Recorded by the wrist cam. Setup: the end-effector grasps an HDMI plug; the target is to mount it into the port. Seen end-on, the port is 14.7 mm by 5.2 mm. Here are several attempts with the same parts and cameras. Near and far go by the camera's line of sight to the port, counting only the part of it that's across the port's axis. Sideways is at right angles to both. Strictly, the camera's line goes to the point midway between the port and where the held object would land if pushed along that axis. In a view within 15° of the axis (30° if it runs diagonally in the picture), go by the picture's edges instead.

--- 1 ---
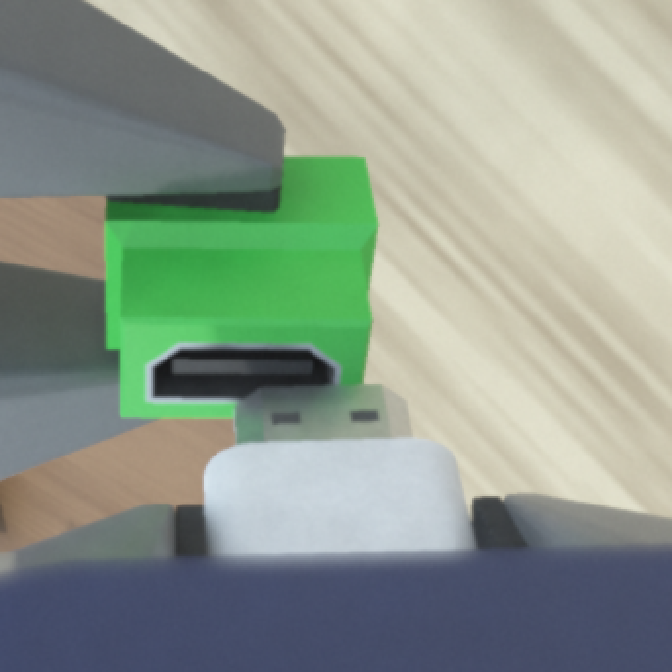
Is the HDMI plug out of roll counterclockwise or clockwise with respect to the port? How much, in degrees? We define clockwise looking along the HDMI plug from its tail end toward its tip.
counterclockwise, 3 deg

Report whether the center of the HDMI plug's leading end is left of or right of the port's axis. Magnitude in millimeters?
right, 5.9 mm

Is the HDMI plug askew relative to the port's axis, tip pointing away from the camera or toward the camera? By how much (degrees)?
away, 1 deg

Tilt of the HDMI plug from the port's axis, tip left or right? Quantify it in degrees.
0 deg
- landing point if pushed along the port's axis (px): [319, 403]

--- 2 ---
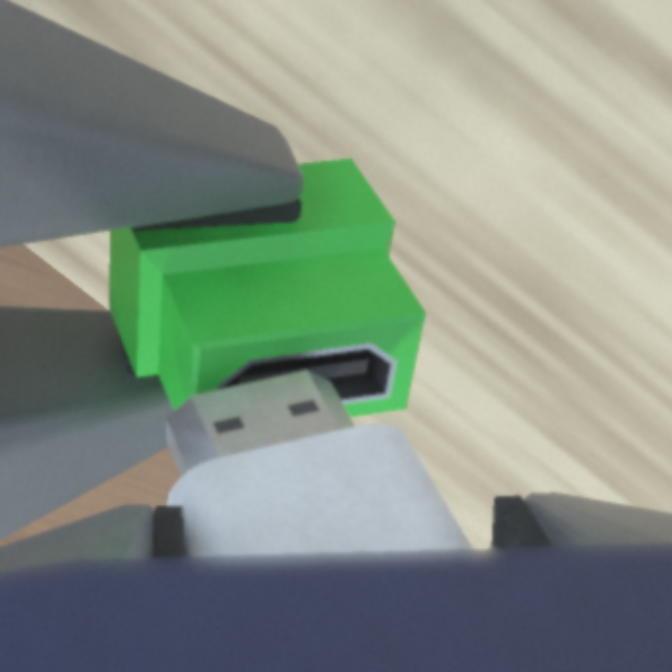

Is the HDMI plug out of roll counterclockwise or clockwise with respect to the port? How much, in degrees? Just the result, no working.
counterclockwise, 4 deg

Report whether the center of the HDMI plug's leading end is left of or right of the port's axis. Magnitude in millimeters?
left, 5.1 mm

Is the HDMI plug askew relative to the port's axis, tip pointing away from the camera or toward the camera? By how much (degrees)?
toward, 3 deg

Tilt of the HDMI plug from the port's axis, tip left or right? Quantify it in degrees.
0 deg
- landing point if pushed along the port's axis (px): [242, 391]

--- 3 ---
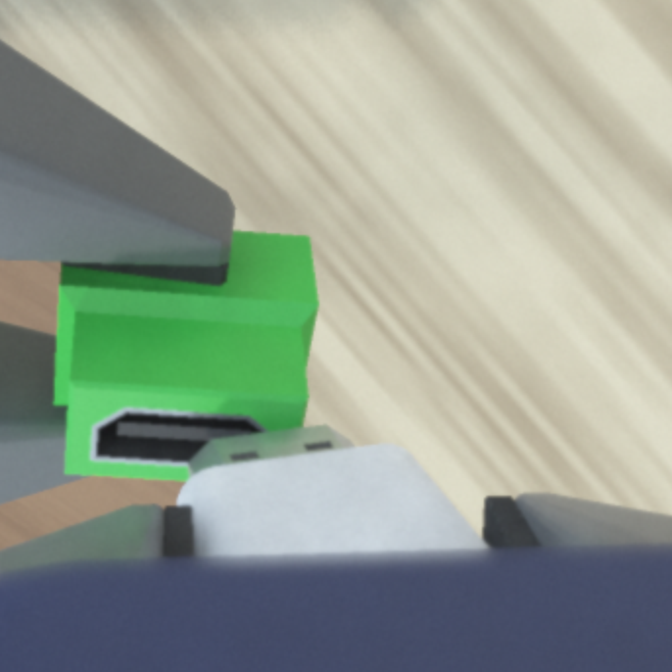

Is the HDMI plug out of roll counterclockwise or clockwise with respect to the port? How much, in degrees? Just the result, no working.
counterclockwise, 7 deg

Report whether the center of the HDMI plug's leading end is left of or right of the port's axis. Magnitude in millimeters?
right, 7.1 mm

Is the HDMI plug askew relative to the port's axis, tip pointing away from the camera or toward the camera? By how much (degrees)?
away, 16 deg

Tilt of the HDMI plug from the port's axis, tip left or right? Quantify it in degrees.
left, 11 deg
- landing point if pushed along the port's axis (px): [268, 442]

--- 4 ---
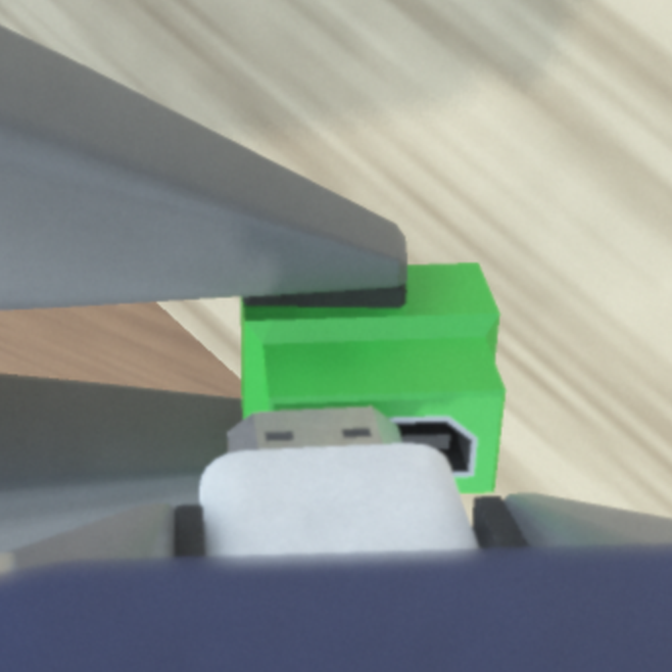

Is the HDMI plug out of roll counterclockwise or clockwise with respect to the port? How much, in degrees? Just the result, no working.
0 deg

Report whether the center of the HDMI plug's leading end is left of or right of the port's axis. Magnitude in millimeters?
left, 5.7 mm

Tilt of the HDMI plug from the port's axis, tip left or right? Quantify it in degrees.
left, 2 deg
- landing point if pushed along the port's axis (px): [310, 421]

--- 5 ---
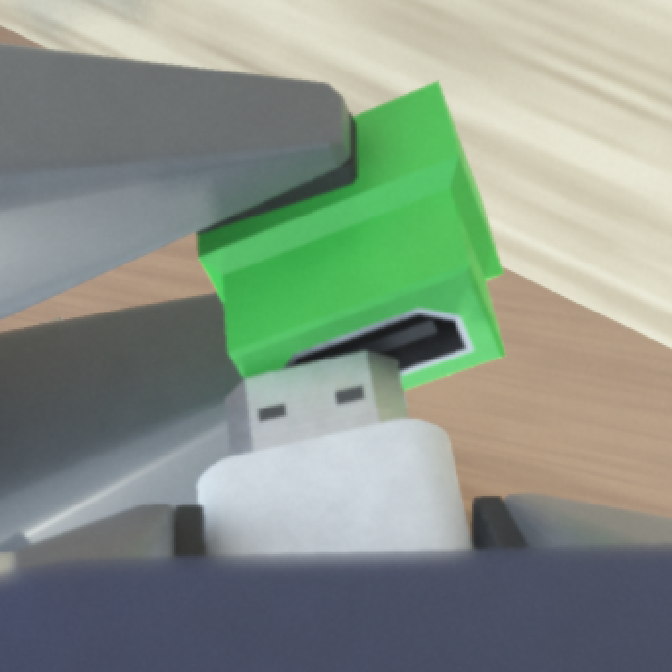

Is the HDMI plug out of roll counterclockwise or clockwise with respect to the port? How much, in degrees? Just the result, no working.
clockwise, 9 deg

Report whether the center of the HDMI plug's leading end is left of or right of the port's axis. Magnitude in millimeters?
left, 4.8 mm

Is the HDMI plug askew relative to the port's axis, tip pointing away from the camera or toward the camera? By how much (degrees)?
toward, 6 deg

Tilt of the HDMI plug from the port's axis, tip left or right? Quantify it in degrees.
0 deg
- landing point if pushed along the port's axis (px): [310, 377]

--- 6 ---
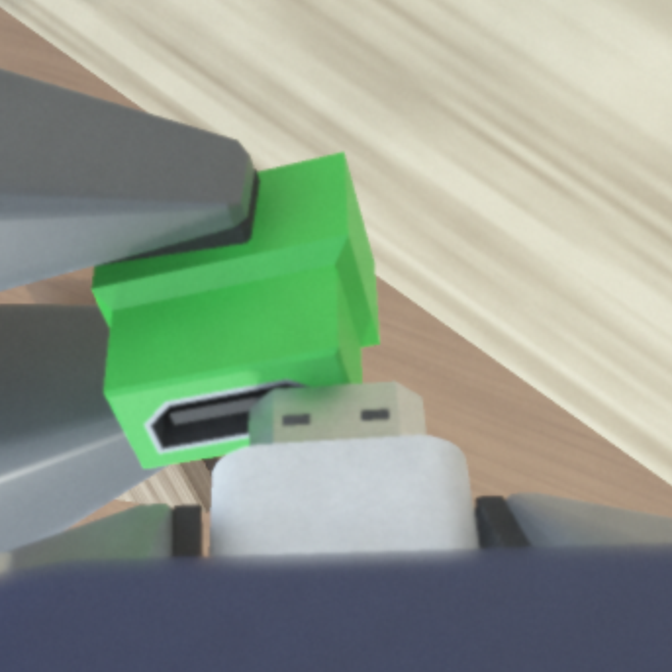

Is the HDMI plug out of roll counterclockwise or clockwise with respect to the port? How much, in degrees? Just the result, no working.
clockwise, 10 deg

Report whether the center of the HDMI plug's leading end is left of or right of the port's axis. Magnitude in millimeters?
right, 8.2 mm

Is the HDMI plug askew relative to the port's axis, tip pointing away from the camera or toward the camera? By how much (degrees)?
away, 8 deg

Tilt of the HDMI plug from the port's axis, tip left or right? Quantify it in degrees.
0 deg
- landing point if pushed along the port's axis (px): [335, 400]

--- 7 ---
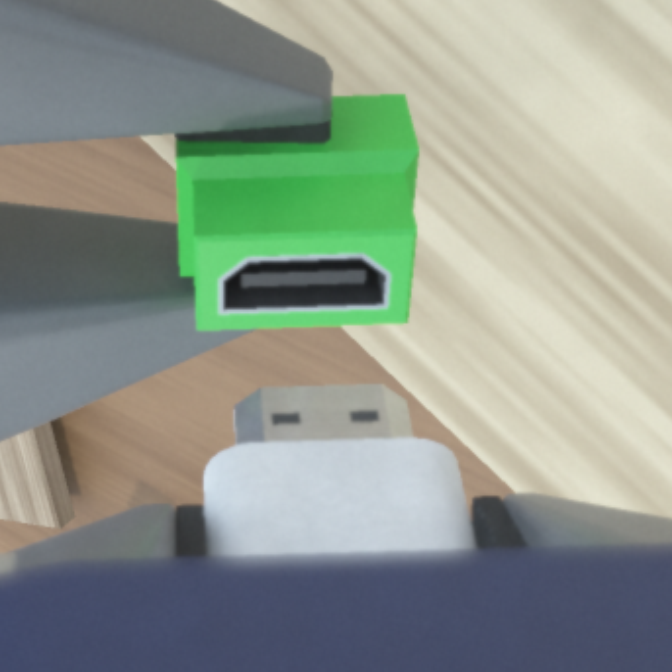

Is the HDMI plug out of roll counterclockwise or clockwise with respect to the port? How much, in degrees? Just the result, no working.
0 deg

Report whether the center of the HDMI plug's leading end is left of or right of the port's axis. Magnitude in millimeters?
0.0 mm

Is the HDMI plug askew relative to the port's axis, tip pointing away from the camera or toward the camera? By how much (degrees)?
0 deg

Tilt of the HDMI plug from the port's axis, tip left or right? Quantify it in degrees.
0 deg
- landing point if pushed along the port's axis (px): [304, 283]

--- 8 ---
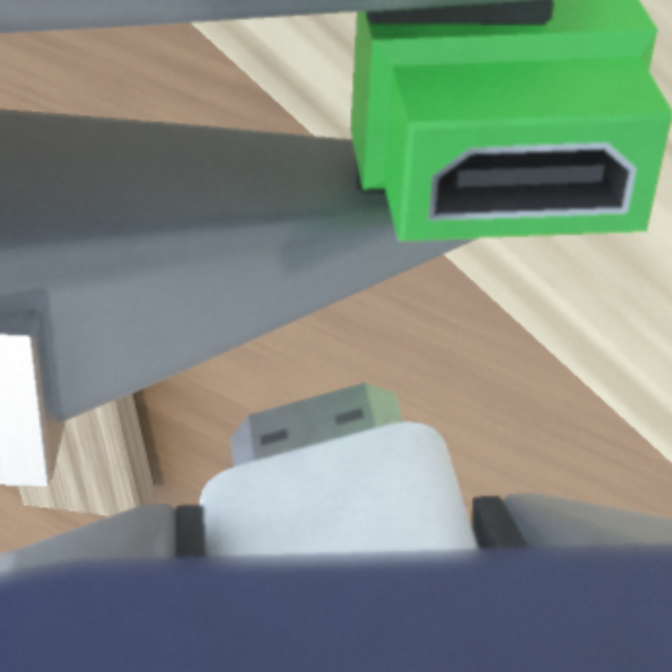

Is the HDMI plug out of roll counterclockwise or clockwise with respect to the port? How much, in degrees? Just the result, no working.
counterclockwise, 16 deg

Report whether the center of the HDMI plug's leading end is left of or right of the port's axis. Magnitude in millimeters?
left, 21.1 mm

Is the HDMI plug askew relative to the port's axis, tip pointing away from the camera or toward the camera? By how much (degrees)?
away, 3 deg

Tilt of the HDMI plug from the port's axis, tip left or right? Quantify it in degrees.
left, 2 deg
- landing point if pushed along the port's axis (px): [306, 373]
